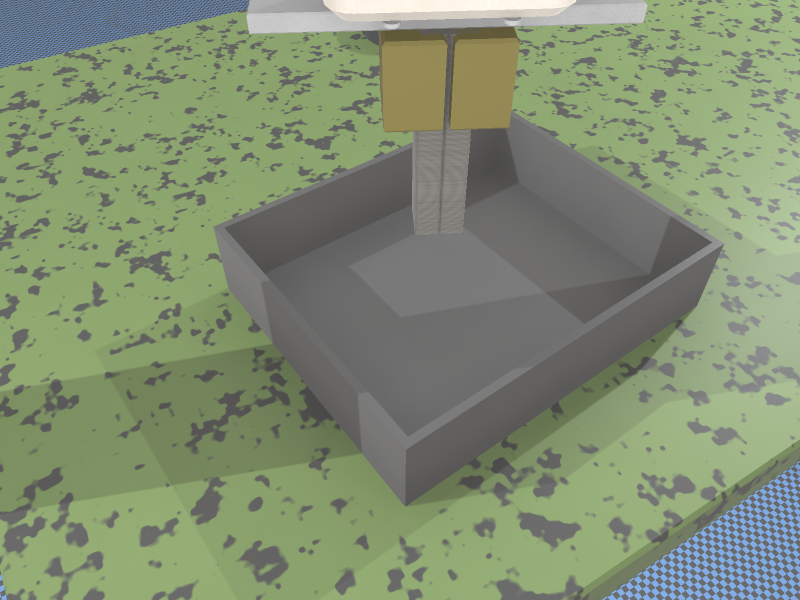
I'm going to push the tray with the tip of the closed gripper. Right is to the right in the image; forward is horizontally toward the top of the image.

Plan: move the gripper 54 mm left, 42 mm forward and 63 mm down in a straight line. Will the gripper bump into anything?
No.
